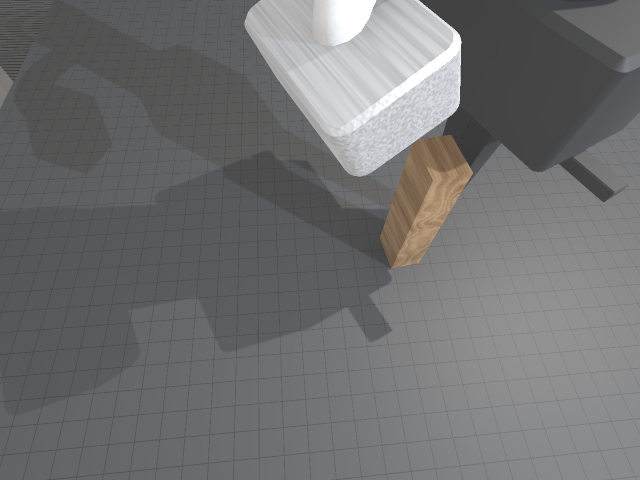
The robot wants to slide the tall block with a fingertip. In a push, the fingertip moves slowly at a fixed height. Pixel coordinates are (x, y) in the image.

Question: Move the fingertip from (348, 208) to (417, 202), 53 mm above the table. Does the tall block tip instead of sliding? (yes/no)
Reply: yes
